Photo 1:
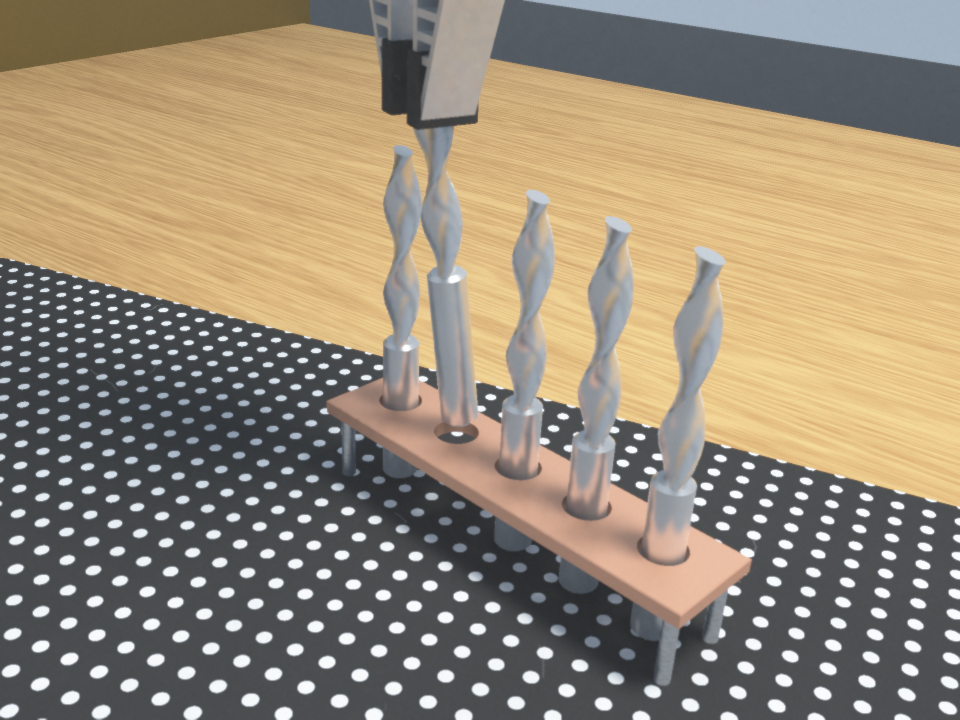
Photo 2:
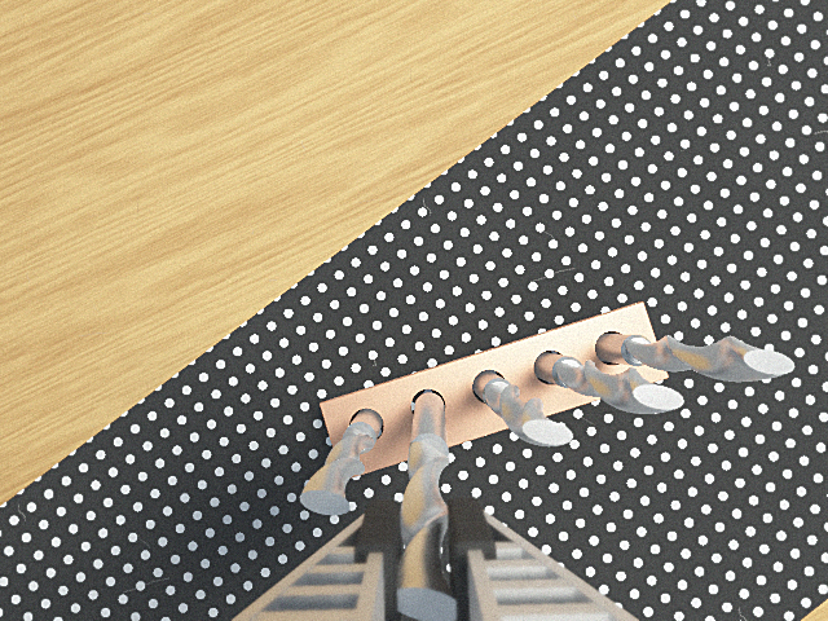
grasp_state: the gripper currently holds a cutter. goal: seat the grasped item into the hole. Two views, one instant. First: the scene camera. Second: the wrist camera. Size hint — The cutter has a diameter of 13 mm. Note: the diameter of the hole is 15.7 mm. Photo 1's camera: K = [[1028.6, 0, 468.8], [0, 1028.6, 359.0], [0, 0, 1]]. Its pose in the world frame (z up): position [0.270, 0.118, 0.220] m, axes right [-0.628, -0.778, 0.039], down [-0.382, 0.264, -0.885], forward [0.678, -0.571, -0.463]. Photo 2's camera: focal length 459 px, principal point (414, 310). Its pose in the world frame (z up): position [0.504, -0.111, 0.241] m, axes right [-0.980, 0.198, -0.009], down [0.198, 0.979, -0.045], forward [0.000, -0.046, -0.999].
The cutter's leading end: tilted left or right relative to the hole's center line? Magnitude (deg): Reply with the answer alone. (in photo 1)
right, 6°
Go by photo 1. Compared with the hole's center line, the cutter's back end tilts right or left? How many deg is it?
left, 6°
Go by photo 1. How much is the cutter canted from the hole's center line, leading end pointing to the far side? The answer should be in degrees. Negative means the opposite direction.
+1
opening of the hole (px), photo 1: (456, 431)
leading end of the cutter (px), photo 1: (459, 418)
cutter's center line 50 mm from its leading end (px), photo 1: (447, 287)
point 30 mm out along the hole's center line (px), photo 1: (459, 355)
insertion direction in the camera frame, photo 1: [-0.04, 0.89, 0.46]
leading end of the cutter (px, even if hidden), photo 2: (429, 406)
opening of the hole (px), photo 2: (428, 406)
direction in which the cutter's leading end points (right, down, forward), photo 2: [0.04, -0.07, 1.00]
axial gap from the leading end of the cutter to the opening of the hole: 5.4 mm
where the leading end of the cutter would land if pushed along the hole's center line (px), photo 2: (429, 404)
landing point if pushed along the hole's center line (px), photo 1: (459, 431)
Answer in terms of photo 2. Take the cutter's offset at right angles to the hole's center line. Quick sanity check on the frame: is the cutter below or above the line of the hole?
Above
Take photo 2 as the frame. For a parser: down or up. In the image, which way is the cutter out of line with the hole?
up
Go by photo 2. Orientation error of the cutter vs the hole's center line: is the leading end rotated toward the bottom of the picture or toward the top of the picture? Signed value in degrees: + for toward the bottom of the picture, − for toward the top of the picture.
-6
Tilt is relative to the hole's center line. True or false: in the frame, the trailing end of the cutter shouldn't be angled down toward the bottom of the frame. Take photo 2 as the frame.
True
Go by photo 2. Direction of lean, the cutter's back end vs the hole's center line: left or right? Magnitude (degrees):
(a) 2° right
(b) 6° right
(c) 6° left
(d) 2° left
d
